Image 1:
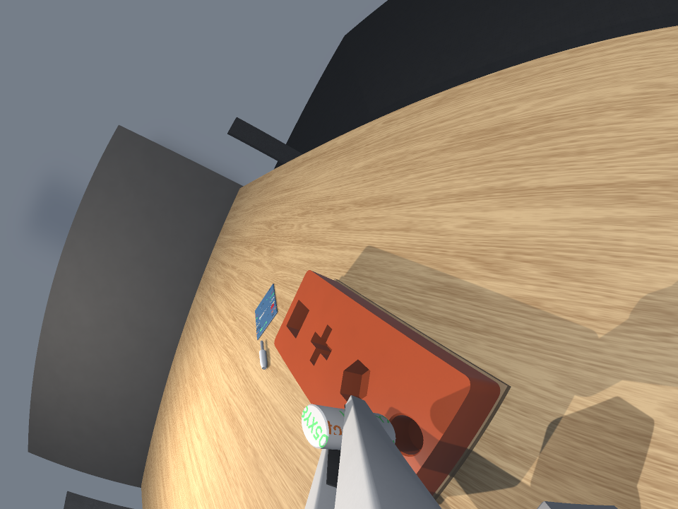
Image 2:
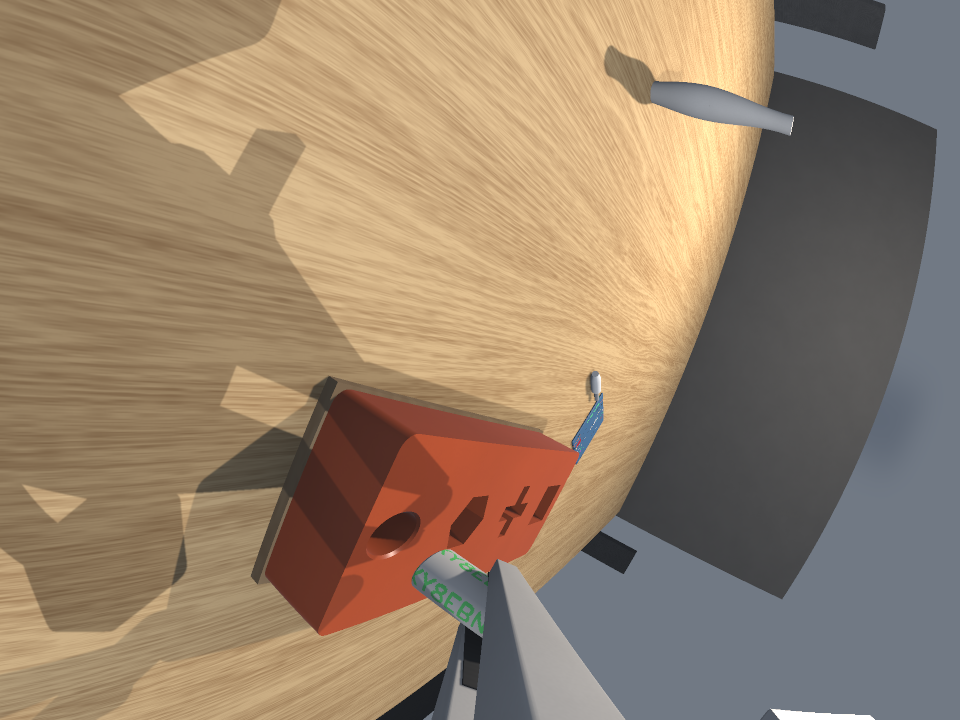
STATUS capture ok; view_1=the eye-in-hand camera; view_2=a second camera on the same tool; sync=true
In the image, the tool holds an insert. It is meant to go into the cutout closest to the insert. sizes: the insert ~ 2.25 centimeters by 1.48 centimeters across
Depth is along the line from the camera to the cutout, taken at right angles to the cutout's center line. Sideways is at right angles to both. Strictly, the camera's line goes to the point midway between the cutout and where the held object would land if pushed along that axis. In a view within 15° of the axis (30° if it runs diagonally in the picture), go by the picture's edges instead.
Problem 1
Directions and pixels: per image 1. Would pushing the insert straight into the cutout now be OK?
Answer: Yes. It's lined up and straight, so guide it straight in.
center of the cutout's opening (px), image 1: [404, 434]
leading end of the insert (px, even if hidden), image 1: [380, 431]
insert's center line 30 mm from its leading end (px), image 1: [327, 427]
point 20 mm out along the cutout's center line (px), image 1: [375, 433]
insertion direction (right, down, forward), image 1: [0.79, 0.38, 0.49]
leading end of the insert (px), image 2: [432, 567]
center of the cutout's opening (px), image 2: [394, 536]
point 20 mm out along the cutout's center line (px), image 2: [441, 571]
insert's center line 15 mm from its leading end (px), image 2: [470, 595]
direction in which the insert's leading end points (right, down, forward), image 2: [-0.79, -0.38, 0.49]
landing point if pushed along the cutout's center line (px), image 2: [394, 538]
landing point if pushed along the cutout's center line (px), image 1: [405, 432]
